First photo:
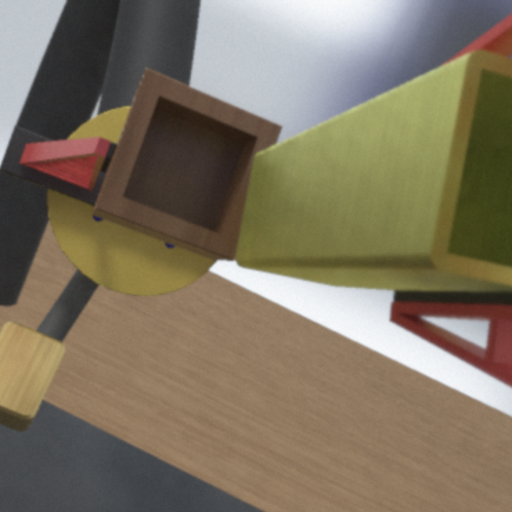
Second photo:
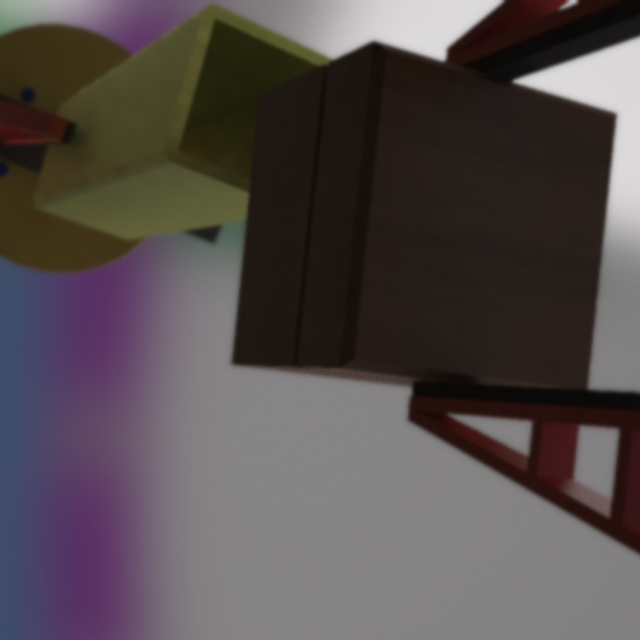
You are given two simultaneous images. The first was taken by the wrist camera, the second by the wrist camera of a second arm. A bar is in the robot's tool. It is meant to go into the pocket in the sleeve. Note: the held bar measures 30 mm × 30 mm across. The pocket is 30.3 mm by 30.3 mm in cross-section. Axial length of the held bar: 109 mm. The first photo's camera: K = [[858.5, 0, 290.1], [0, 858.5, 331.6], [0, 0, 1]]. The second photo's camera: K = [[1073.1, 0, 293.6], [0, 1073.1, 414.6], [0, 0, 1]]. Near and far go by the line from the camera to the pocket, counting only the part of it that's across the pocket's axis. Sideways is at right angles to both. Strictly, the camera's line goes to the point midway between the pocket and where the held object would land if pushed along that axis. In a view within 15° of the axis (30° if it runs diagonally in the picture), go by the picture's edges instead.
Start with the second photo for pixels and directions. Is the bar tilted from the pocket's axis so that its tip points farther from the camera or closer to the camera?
closer
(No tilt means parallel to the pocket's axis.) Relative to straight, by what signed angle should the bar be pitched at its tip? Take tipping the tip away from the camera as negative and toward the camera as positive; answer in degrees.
-2°
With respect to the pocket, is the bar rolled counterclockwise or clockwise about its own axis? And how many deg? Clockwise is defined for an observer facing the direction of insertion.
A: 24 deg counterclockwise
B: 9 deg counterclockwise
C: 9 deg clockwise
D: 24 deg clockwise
B
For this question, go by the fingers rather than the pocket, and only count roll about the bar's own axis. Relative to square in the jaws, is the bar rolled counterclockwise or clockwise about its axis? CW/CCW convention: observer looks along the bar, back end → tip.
clockwise
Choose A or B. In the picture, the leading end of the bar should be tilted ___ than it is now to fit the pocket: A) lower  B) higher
B
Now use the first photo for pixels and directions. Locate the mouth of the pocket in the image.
(191, 166)
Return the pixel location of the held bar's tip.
(299, 220)
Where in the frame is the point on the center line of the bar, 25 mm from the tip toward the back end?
(333, 215)
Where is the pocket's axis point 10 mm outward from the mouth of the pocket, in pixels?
(196, 162)
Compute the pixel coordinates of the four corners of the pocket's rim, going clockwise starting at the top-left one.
(159, 95), (258, 137), (222, 235), (122, 196)
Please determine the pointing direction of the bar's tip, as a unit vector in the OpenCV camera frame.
[-0.30, -0.07, 0.95]
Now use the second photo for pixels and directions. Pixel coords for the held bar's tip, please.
(257, 110)
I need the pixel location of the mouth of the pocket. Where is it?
(359, 252)
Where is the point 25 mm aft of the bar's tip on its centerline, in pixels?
(208, 129)
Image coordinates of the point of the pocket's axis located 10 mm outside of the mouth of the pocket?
(329, 256)
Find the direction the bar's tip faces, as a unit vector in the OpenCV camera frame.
[0.44, 0.10, -0.90]
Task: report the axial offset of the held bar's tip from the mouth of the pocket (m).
0.0306
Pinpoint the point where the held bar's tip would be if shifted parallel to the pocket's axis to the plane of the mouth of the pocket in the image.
(339, 73)
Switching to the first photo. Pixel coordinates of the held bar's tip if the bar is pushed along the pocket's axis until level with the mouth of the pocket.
(272, 225)
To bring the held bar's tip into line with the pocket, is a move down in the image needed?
no
